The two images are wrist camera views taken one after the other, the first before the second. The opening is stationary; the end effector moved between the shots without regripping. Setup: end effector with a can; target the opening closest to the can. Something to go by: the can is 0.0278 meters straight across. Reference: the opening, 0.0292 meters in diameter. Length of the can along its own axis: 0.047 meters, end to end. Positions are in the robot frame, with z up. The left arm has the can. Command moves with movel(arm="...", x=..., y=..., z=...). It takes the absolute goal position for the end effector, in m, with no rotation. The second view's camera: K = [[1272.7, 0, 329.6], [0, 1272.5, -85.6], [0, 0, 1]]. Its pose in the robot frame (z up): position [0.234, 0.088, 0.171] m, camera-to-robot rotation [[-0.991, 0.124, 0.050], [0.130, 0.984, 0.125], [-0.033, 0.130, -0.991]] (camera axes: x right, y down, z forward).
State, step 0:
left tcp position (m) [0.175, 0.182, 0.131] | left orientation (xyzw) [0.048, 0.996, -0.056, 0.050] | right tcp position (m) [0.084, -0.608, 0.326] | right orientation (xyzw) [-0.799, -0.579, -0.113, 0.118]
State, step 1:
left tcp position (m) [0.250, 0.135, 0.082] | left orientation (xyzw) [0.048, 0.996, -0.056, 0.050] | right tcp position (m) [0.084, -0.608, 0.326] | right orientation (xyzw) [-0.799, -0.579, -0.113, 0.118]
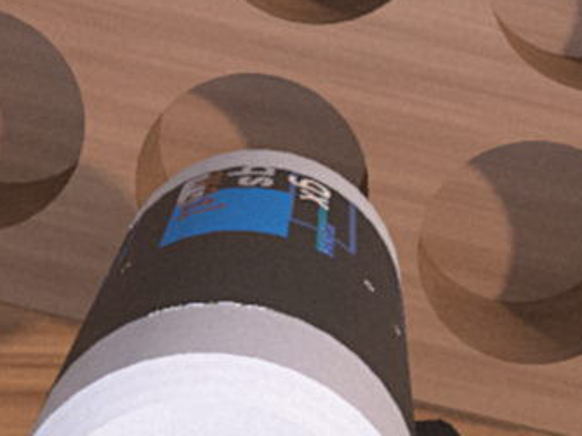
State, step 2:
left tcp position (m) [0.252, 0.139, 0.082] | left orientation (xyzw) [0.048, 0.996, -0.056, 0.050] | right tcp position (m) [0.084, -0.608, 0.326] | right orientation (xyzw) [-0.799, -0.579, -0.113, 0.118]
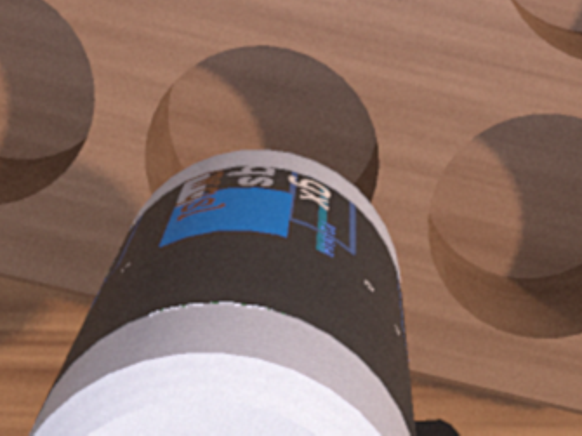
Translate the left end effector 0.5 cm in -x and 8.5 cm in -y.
movel(arm="left", x=0.247, y=0.054, z=0.082)

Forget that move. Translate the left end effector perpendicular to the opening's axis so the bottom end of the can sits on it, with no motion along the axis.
movel(arm="left", x=0.254, y=0.137, z=0.082)

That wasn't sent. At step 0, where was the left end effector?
[0.175, 0.182, 0.131]
